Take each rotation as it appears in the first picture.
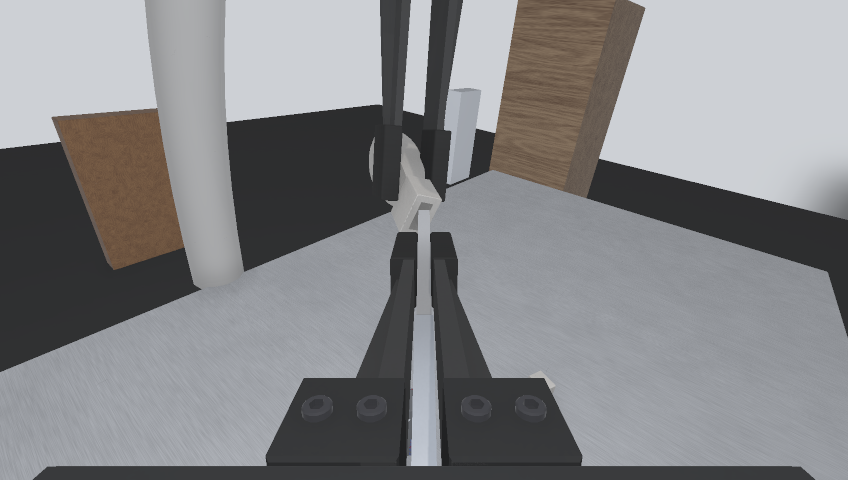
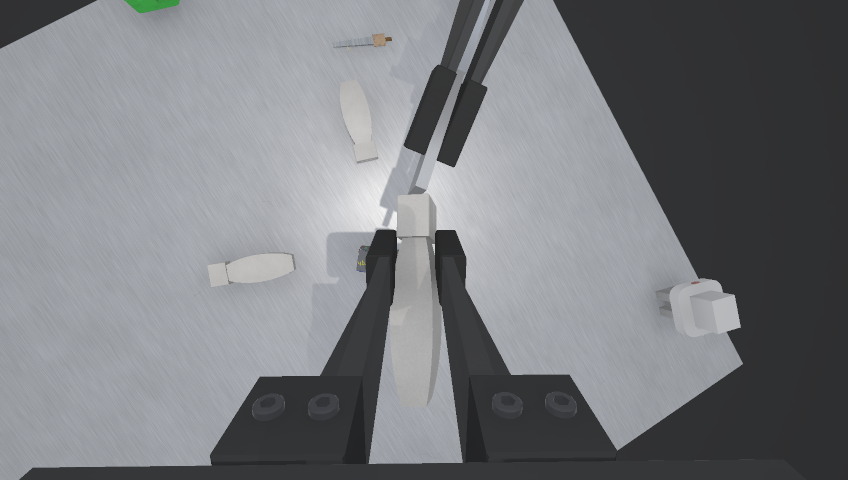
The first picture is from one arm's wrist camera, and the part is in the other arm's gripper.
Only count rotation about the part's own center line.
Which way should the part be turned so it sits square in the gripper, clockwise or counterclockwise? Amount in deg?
Counterclockwise, 10.7 deg
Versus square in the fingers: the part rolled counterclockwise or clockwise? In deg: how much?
Clockwise, 10.7 deg
